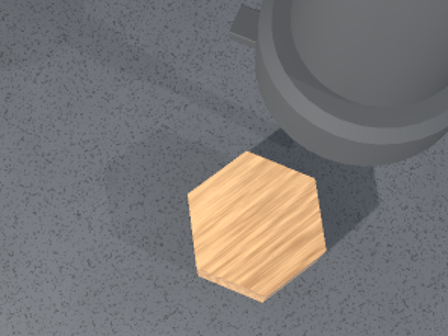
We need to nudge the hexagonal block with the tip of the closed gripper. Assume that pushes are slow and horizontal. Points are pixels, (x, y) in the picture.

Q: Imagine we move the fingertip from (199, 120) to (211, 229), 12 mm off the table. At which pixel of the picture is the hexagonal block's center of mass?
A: (254, 228)

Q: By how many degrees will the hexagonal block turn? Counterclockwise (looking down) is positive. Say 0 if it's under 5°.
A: 29
